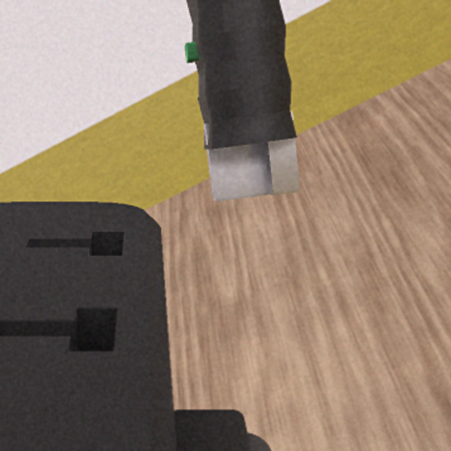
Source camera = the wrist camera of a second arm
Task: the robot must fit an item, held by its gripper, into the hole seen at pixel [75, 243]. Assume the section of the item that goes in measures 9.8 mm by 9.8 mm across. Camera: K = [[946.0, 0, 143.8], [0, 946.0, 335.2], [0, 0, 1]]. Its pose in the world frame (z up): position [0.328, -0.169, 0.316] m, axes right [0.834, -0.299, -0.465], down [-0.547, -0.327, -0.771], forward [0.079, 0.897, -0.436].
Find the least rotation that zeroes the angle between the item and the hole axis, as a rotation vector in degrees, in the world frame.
[9, 5, -5]
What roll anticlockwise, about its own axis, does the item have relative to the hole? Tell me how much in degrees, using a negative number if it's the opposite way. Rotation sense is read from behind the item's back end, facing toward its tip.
1
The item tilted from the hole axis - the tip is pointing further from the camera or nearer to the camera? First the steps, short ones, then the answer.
If it were straight, the item would be seen about 78° from end-on
It's seen about 86° from end-on
Its back end leans 86 - 78 = 8° further from the camera, so its tip points nearer to the camera
So: Nearer
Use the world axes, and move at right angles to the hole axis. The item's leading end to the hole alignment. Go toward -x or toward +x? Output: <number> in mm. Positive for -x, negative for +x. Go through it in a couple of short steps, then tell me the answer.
Move to the right ≈ -20.2 mm, along [0.83, -0.33, -0.46]
Move further from the camera ≈ -17.0 mm, along [0.28, 0.95, -0.16]
x: -20.2 × 0.83 + -17.0 × 0.28 = -21.5 mm
So: 21.5
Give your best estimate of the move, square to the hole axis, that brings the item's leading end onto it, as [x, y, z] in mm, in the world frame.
[-21.5, -9.5, 12.0]
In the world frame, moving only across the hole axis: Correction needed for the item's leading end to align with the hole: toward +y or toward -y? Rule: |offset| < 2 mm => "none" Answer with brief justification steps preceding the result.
Move to the right ≈ -20.2 mm, along [0.83, -0.33, -0.46]
Move further from the camera ≈ -17.0 mm, along [0.28, 0.95, -0.16]
y: -20.2 × -0.33 + -17.0 × 0.95 = -9.5 mm
So: -y
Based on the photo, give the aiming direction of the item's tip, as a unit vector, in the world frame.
[-0.41, -0.19, -0.89]
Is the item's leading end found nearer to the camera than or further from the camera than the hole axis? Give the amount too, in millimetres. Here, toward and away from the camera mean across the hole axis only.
Further, 17.0 mm
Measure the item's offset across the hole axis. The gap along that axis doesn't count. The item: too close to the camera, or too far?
Too far
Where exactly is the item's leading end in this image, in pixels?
[253, 195]
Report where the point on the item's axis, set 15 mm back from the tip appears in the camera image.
[239, 69]
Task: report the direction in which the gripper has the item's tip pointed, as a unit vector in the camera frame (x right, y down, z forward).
[0.13, 0.97, 0.19]
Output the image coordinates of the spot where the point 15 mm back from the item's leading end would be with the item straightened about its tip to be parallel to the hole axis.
[258, 68]
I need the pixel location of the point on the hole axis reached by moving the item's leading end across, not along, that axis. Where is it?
[74, 227]
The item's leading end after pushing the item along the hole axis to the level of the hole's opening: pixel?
[253, 209]
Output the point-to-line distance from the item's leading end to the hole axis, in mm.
26.4 mm
